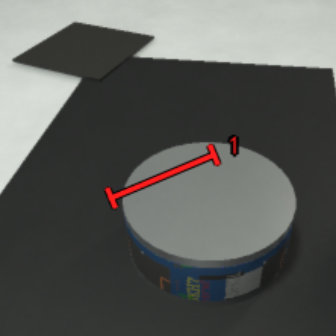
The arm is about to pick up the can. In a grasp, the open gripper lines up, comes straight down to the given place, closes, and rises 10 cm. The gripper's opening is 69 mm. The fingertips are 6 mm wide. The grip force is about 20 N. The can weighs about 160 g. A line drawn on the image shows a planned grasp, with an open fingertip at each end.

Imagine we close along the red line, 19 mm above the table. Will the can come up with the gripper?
No
